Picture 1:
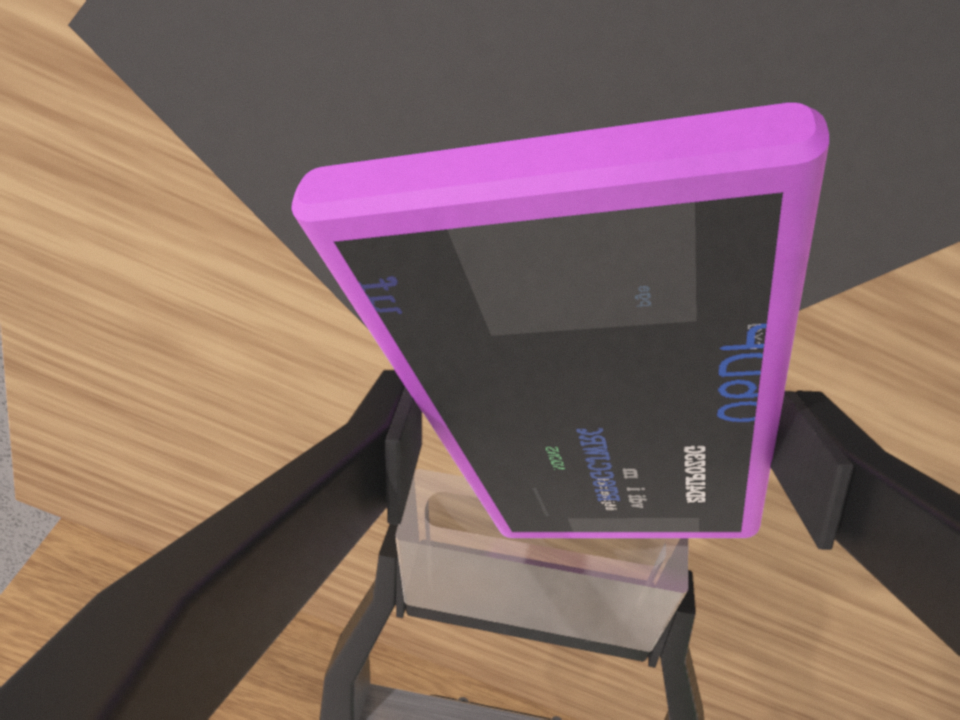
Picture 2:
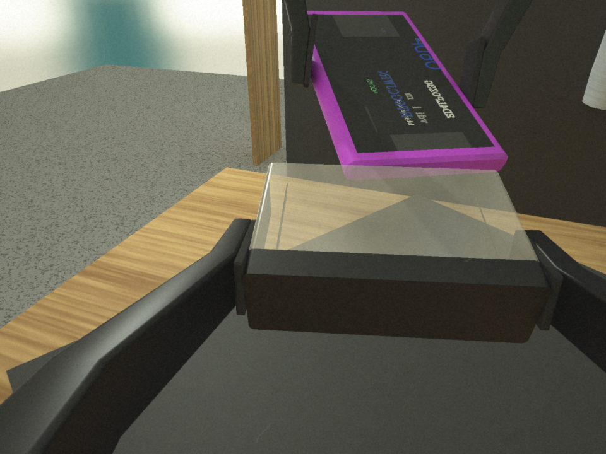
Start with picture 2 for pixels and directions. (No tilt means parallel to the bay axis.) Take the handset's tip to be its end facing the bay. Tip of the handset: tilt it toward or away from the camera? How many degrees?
Toward, 13°

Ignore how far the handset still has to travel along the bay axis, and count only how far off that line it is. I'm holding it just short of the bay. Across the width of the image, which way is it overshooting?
To the right.

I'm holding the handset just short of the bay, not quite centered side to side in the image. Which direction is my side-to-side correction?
Leftward.

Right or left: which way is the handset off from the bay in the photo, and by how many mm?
Right, 17.4 mm

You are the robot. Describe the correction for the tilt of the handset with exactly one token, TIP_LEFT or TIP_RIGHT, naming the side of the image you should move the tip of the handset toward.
TIP_LEFT
